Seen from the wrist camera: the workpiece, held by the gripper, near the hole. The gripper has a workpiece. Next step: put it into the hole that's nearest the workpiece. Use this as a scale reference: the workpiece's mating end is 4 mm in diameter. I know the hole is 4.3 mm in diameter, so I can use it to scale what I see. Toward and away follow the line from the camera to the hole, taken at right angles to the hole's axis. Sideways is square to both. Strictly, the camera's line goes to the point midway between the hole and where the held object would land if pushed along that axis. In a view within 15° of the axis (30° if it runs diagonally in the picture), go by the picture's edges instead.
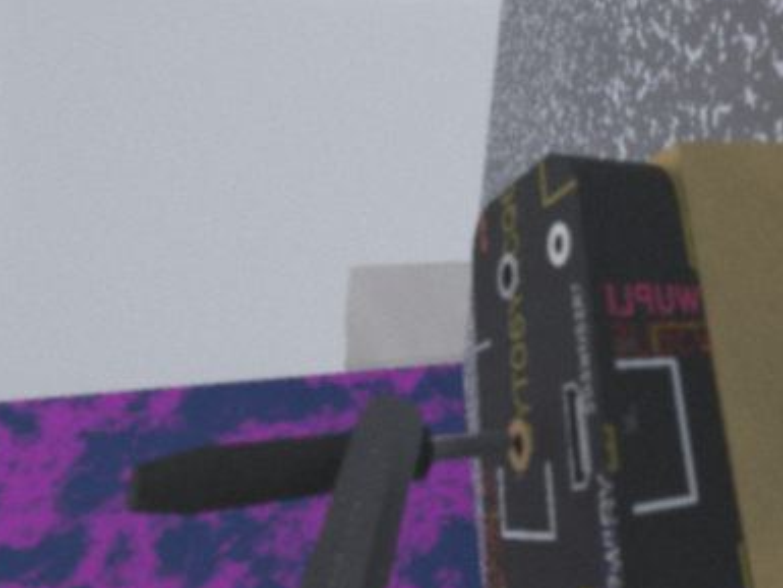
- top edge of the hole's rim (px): (518, 432)
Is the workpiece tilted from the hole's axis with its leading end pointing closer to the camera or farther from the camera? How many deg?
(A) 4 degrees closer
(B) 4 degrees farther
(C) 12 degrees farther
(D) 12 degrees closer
C
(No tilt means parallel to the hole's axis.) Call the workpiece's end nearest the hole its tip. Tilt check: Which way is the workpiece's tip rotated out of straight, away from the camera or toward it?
The tip is rotated 12° away from the camera.
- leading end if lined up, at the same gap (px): (504, 446)
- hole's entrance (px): (518, 444)
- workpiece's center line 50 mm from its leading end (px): (210, 478)
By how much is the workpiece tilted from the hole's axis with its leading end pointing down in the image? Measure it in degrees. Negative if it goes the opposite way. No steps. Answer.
-1
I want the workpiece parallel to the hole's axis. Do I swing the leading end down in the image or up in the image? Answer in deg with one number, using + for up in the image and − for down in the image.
-1
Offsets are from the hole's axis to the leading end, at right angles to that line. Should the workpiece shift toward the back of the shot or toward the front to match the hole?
Toward the back
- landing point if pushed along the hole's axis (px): (523, 439)
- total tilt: 12 degrees
